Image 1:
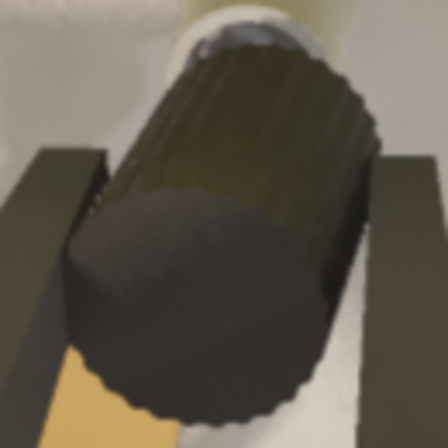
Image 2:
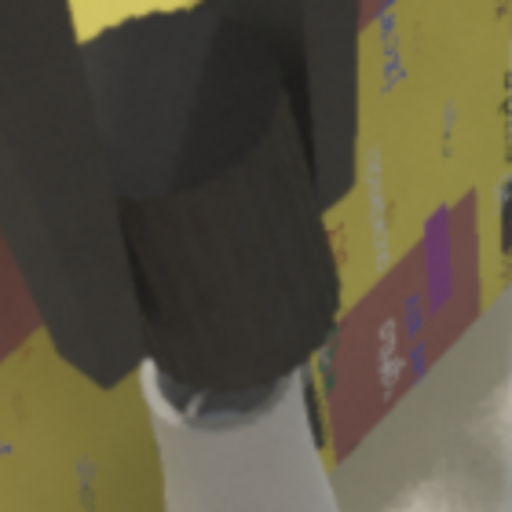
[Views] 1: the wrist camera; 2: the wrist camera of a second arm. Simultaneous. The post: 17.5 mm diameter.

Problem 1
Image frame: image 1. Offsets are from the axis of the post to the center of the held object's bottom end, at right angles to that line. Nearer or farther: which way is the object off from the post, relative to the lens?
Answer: Farther
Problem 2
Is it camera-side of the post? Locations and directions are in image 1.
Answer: No.
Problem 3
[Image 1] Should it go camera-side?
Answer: Yes.
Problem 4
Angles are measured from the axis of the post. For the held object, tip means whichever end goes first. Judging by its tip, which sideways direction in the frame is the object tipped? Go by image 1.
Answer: Right
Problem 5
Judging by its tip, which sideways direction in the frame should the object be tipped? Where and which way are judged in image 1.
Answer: Left
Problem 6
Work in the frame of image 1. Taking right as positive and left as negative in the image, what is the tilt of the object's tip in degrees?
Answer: 7.0°
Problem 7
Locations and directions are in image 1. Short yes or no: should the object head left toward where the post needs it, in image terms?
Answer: Yes
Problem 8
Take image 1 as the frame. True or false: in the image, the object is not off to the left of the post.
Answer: True
